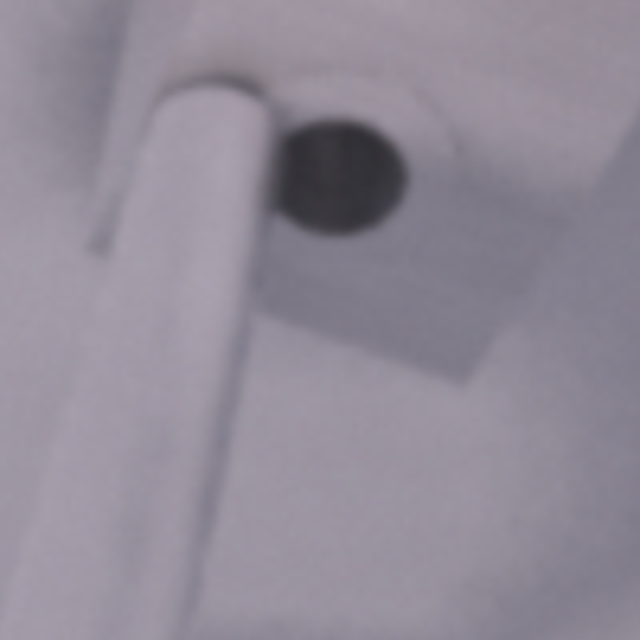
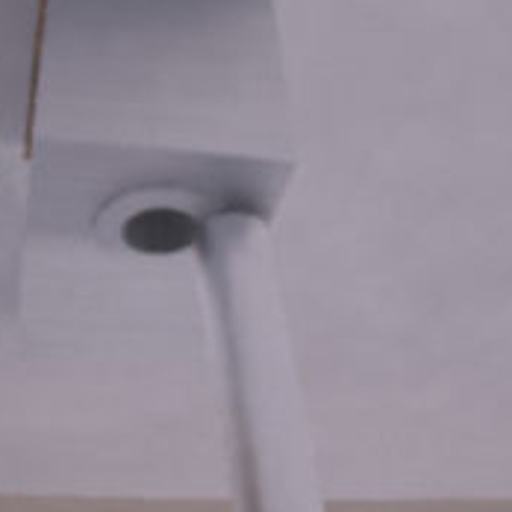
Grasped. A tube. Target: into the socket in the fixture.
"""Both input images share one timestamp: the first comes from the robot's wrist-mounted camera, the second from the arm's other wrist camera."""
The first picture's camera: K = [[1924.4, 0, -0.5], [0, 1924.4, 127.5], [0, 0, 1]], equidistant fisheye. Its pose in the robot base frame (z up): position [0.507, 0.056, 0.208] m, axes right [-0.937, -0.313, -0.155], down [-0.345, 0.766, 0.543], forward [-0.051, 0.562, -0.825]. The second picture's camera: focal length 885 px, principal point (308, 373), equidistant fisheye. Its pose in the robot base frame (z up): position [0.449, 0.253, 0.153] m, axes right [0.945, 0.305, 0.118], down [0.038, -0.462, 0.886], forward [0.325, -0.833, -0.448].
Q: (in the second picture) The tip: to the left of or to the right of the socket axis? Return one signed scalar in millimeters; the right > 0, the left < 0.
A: 11

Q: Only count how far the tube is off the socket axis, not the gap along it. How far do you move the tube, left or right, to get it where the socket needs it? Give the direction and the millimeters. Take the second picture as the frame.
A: 11 mm left

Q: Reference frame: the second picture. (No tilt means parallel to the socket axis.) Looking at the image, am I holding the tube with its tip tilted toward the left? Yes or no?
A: Yes

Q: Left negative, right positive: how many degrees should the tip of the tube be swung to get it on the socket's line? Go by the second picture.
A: 4°

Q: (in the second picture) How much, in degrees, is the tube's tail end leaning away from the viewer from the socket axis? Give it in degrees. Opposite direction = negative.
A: 0
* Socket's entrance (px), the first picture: (336, 178)
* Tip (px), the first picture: (215, 146)
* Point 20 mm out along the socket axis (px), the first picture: (333, 323)
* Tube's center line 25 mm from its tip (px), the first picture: (172, 328)
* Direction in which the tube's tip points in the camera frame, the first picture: [0.22, -0.54, 0.81]
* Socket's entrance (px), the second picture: (160, 232)
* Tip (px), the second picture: (229, 236)
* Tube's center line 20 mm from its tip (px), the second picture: (248, 345)
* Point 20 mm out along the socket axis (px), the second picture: (165, 343)
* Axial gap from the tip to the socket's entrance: 1 mm
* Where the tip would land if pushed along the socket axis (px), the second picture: (229, 234)
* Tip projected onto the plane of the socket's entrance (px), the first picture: (216, 142)
